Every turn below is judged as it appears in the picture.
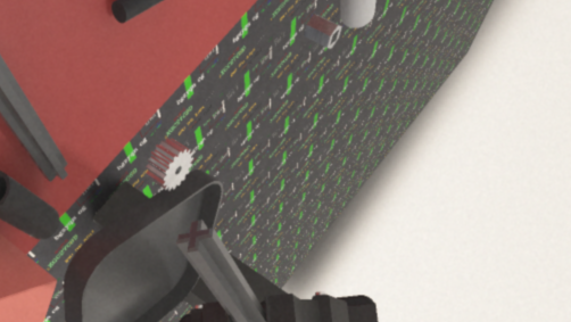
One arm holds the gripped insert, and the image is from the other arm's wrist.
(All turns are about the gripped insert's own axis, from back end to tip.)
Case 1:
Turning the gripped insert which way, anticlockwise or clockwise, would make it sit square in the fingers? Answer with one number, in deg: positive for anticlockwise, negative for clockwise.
+4
